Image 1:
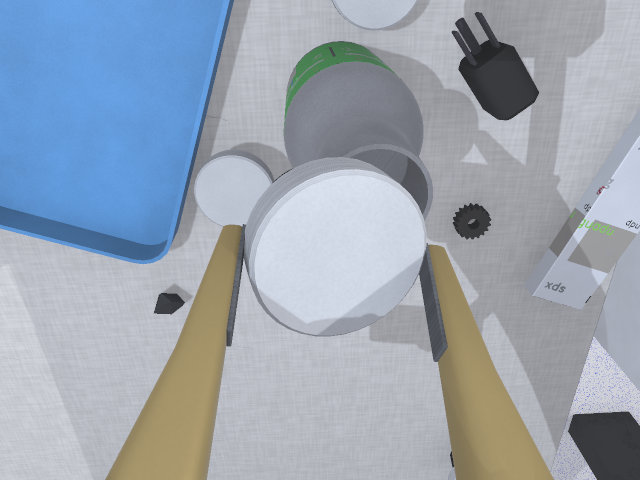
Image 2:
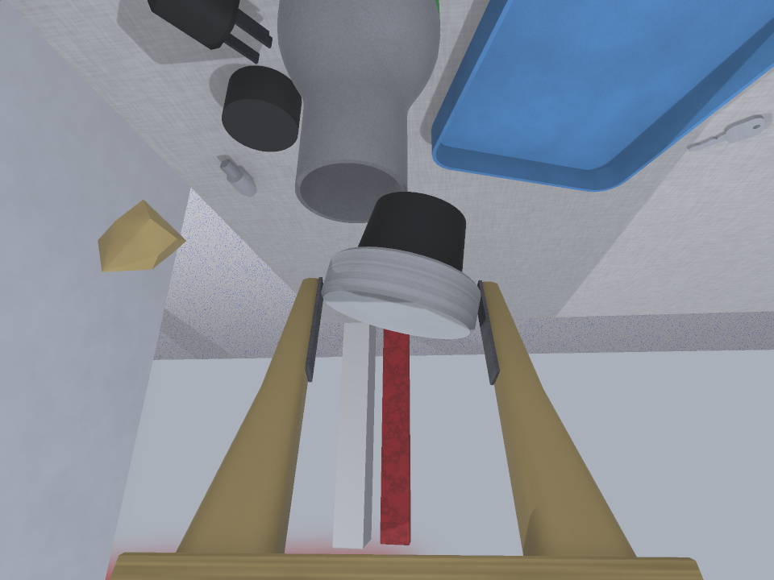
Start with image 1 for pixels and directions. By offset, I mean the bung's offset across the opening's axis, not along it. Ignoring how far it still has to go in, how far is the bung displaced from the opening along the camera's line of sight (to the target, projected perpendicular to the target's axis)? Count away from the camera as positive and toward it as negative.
-4.7 mm
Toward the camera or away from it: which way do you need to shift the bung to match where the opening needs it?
Away
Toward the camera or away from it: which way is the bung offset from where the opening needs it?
Toward
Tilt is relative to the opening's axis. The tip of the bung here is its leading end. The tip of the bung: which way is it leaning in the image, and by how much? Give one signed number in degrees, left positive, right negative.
14°
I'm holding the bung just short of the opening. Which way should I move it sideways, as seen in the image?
Right.
